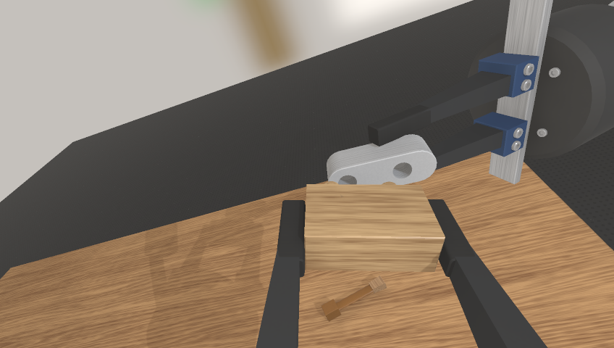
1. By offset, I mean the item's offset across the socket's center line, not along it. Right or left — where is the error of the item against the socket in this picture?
Left

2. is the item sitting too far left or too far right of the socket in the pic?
too far left

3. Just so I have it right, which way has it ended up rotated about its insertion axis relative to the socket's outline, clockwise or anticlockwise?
Clockwise
